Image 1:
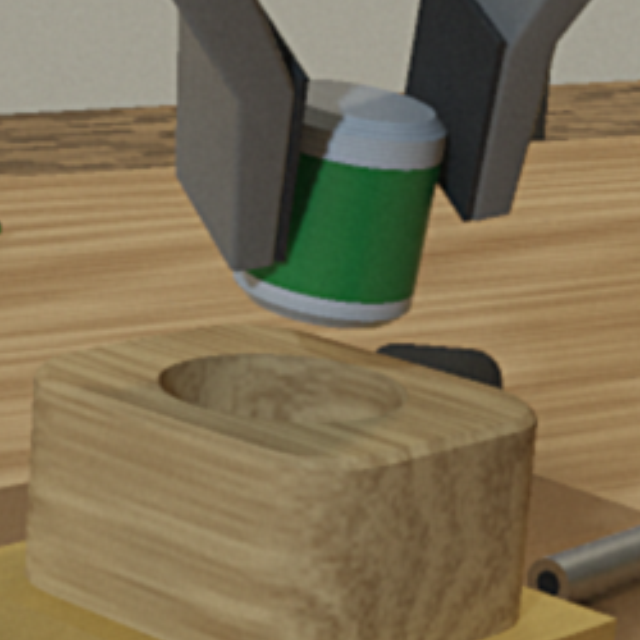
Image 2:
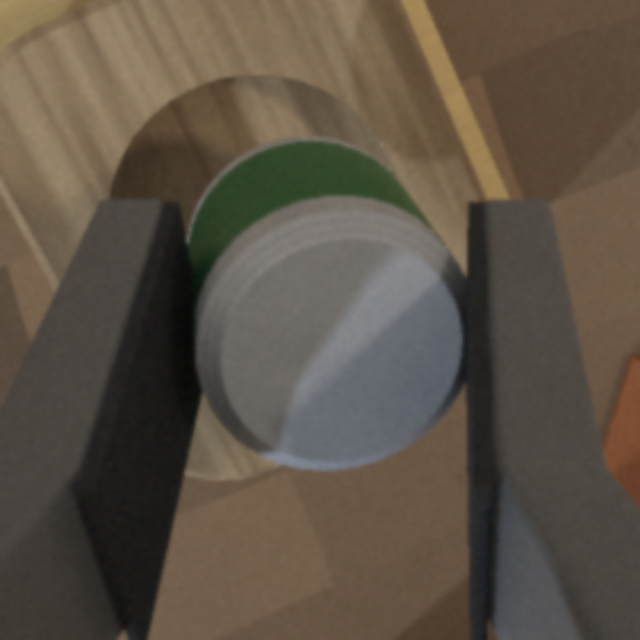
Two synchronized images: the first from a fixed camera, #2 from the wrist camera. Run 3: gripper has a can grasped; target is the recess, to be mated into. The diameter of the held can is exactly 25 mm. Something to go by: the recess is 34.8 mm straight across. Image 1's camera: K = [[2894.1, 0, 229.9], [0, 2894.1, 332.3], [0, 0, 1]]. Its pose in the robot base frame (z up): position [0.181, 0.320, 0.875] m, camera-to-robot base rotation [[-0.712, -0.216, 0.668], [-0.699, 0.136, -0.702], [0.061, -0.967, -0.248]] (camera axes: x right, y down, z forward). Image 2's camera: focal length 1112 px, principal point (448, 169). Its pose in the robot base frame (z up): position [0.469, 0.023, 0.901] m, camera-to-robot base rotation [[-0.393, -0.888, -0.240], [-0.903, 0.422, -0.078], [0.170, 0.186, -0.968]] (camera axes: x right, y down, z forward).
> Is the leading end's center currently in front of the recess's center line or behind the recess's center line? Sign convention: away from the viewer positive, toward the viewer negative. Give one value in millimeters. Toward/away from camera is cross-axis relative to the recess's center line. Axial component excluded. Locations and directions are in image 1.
2.0

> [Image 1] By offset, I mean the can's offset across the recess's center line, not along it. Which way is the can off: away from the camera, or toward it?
away

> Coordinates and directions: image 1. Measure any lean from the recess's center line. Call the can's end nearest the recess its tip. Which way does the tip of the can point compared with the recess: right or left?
Left

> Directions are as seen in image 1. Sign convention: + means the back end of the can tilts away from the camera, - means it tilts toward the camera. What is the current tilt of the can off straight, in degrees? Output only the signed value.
-3
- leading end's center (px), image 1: (319, 303)
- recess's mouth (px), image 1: (282, 386)
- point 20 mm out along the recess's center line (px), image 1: (292, 245)
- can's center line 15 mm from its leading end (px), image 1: (339, 199)
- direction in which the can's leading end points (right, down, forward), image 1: [-0.17, 0.94, 0.30]
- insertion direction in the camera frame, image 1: [-0.06, 0.97, 0.25]
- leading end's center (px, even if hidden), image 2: (302, 240)
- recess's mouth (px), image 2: (258, 219)
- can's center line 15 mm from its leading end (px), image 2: (321, 292)
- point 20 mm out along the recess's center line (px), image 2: (259, 263)
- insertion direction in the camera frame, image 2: [-0.17, -0.19, 0.97]
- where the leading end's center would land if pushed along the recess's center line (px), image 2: (298, 216)
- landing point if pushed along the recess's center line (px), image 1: (313, 384)

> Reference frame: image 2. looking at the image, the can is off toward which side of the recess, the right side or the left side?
the right side

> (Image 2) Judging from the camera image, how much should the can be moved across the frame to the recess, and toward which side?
4.7 mm toward the left
